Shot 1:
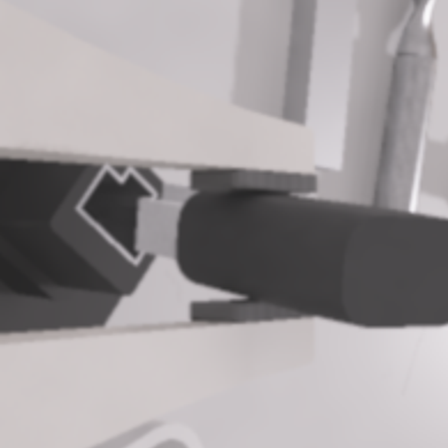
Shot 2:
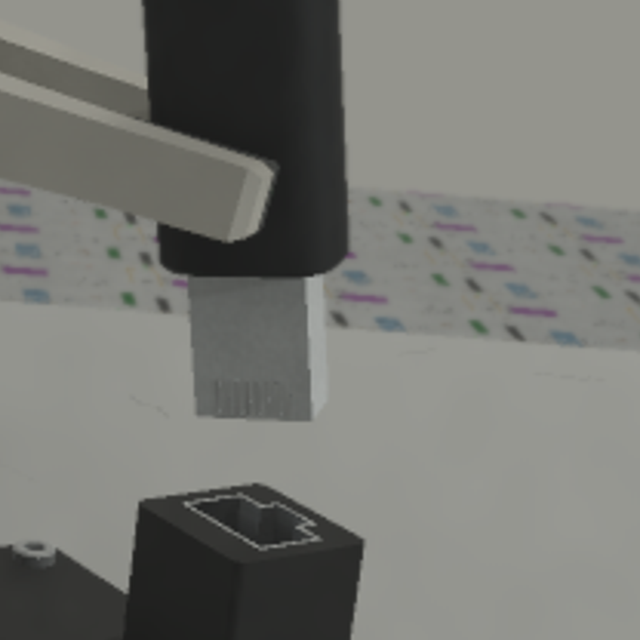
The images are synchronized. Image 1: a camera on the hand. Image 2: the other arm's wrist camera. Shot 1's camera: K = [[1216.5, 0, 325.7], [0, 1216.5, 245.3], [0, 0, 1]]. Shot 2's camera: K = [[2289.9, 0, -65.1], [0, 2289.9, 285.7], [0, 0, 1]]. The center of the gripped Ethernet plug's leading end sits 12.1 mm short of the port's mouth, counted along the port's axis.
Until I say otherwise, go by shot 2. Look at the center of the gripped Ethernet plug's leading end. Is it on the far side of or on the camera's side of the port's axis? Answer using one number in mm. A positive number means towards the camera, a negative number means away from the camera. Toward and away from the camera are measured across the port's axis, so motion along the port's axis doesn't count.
0.9
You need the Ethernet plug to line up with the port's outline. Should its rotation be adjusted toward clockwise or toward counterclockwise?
It should be adjusted toward clockwise.
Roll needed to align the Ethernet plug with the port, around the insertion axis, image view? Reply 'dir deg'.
cw 37
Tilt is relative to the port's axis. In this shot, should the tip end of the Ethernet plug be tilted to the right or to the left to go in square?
It should be tilted to the left.
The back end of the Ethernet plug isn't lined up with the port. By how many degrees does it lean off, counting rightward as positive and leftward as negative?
-10°
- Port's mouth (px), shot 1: [121, 215]
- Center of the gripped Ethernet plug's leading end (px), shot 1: [176, 225]
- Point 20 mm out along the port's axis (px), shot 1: [216, 220]
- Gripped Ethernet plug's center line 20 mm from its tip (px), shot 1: [260, 242]
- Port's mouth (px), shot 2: [250, 521]
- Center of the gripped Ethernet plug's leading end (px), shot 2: [262, 409]
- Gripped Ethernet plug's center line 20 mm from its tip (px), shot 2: [251, 211]
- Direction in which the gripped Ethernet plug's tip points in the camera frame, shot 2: [0.09, 0.96, 0.26]
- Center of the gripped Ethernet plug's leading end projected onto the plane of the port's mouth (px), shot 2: [247, 524]
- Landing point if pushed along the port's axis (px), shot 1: [120, 221]
